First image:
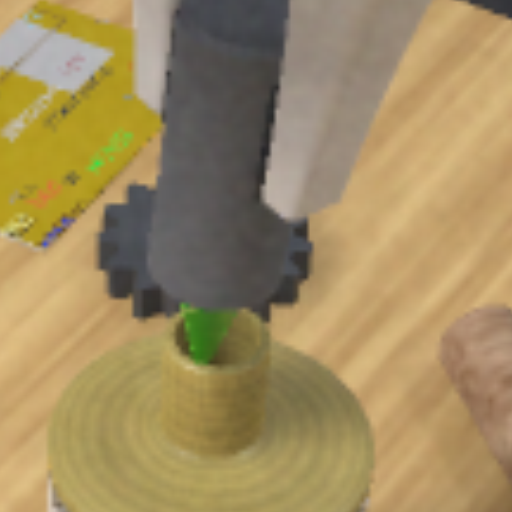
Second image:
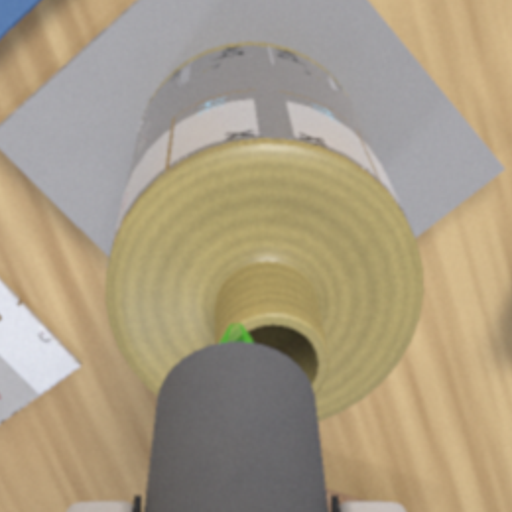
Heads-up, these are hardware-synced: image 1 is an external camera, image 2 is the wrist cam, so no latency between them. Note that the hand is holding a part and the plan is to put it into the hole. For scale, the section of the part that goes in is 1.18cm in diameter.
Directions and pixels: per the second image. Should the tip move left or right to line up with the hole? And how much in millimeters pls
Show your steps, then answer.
Tip at (236, 329), hole at (272, 365)
Gap along the axis ≈ 3.2 mm
Pushed straight in, it lands at (235, 319)
Its miss has a component of 32.9 px left
Scale that way ≈ 7.07 px/mm
Offset = 32.9 / 7.07 = 4.7 mm
Answer: 4.7 mm right
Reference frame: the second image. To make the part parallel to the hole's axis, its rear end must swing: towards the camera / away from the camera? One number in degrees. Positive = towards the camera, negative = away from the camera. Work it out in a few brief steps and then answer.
Tip at (236, 329)
30 mm back along its center line: (236, 474)
If it were straight, that would be at (242, 459)
The difference has a component of 15.0 px away from the camera
At about 7.6 px/mm, that's 15.0 / 7.6 = 2.0 mm
Its rear end leans asin(2.0 / 30) = 4° that way, so its tip points towards the camera
Answer: 4
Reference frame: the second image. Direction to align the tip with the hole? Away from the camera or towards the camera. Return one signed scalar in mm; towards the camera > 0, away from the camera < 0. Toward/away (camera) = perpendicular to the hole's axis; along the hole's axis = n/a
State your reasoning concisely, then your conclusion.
The second image: tip at (236, 329), hole at (272, 365)
The first image: tip at (201, 360), hole at (217, 336)
Let g be the gap along the axis, d the offset away from the second image's camera, and s the offset to the right in the second image
s ≈ -4.6 mm
In the second image it looks -5.3 mm out along the axis: 0.5 g + 0.86 d + 0.03 s = -5.3
In the first image it looks -3.7 mm out along the axis: 0.74 g + 0.48 d + 0.47 s = -3.7
Solving: g = 2.9 mm, d = -7.7 mm
Answer: -7.7
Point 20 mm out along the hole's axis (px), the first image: (224, 235)
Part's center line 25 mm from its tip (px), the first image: (220, 227)
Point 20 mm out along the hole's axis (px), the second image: (281, 447)
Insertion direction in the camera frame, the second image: [-0.02, -0.37, 0.93]
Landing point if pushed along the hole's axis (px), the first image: (200, 375)
